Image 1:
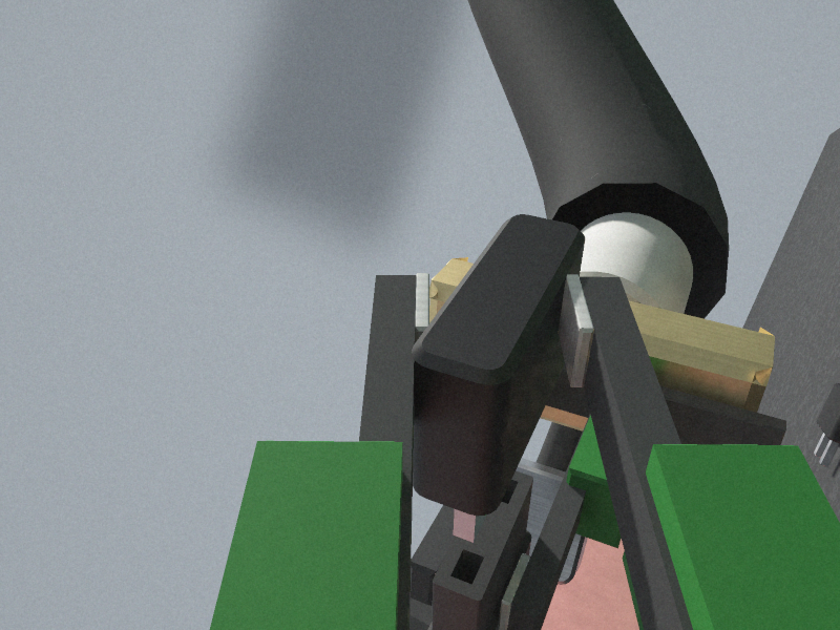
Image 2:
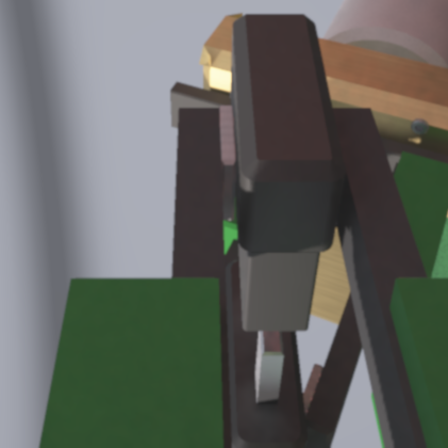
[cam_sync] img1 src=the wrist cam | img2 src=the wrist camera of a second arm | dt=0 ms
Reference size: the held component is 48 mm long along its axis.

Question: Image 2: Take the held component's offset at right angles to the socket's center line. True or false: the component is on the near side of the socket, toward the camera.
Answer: False
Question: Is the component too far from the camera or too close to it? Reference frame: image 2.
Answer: Too far from the camera, by 3.9 mm.
